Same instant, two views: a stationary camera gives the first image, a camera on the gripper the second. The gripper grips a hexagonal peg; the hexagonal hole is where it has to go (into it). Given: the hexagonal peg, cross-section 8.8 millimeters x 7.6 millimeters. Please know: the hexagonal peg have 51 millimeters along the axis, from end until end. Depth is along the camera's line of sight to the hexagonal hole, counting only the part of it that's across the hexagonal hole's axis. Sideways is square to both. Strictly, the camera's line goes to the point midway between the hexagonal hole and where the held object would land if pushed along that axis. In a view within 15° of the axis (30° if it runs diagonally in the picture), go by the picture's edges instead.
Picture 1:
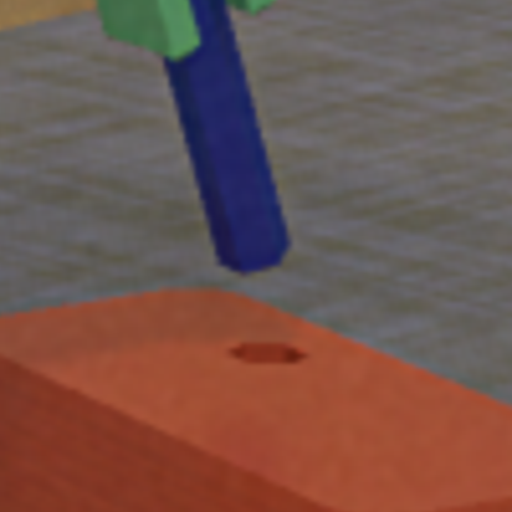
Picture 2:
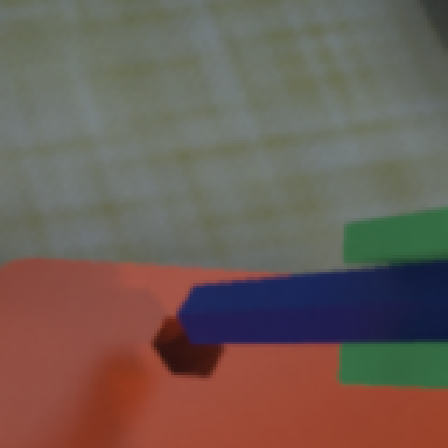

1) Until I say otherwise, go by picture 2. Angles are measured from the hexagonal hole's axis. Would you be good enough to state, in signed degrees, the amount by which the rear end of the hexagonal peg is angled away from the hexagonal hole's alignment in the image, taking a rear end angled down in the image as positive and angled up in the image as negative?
+17°

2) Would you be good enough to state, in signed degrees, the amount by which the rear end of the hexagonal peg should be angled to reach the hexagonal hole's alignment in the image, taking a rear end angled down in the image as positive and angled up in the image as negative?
-17°

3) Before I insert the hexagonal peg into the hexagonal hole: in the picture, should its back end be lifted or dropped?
Lifted

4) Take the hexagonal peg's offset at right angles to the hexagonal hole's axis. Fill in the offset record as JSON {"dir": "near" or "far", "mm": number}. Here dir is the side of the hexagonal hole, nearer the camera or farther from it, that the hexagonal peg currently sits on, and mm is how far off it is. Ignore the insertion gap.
{"dir": "near", "mm": 2.3}

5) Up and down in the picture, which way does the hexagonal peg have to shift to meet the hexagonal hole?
Down
